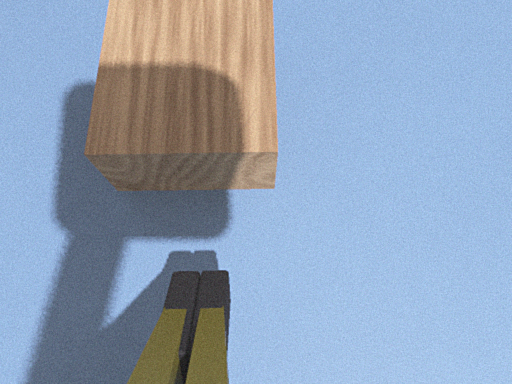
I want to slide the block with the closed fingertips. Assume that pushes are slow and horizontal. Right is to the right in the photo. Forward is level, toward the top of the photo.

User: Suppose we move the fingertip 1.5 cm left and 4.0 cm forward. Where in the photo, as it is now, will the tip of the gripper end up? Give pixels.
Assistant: (154, 130)

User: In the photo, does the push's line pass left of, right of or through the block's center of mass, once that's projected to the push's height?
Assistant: Left of it

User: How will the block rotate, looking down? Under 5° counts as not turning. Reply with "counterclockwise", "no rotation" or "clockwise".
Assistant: clockwise

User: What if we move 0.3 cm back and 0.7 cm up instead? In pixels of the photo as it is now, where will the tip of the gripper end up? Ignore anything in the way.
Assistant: (196, 297)

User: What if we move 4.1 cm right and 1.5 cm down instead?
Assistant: (369, 294)
